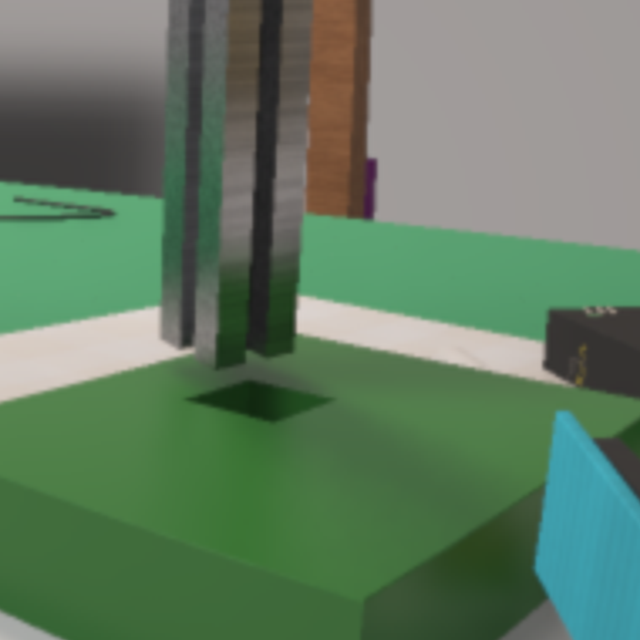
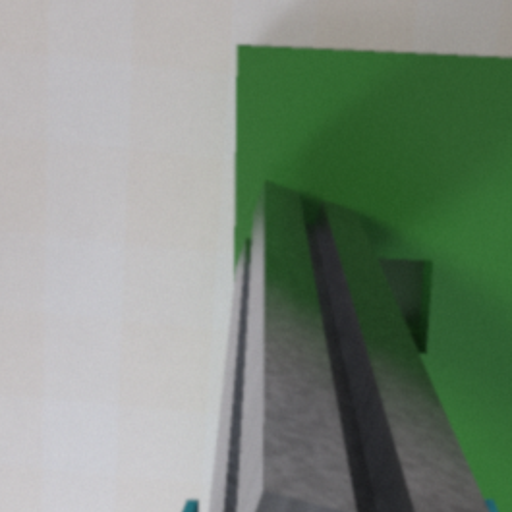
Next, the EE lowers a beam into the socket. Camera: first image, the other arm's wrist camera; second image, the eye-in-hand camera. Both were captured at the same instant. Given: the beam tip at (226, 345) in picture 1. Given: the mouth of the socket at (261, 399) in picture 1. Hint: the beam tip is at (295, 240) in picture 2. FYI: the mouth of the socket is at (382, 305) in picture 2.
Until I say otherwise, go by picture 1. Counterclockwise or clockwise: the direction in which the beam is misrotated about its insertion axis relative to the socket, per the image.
clockwise
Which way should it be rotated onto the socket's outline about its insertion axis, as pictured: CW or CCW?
CCW
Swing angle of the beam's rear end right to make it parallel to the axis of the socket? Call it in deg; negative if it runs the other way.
-0.3
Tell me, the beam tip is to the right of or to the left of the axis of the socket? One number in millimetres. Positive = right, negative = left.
-7.3
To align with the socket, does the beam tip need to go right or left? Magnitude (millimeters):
7.3 mm right
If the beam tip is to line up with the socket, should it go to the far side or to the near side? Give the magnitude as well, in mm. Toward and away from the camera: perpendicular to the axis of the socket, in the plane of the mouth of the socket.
22.8 mm to the near side
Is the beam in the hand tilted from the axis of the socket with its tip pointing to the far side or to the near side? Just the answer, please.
Far side
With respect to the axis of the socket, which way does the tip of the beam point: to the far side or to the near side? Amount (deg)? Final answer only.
7.5° to the far side
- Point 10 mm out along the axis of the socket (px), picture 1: (263, 348)
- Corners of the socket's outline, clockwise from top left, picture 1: (183, 399), (249, 379), (337, 399), (274, 422)
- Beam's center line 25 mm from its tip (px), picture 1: (231, 229)
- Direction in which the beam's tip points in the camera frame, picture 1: [-0.02, 0.96, 0.28]
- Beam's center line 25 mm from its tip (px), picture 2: (299, 272)
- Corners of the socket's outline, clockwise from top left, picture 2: (336, 256), (433, 260), (426, 354), (332, 350)
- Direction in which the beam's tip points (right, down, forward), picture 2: [-0.08, -0.37, 0.93]
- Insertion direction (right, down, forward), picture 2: [0.00, -0.27, 0.96]
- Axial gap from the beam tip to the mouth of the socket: 4.8 mm
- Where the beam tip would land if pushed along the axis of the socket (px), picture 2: (296, 237)
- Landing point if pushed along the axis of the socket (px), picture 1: (225, 368)
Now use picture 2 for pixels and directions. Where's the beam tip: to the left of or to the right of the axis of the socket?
Left
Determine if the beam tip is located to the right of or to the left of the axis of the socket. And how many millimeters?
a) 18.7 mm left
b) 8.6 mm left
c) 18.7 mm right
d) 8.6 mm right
a
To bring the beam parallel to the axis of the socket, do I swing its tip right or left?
Right
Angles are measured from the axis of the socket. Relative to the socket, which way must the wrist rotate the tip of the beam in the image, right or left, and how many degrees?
Right, 4.3 degrees
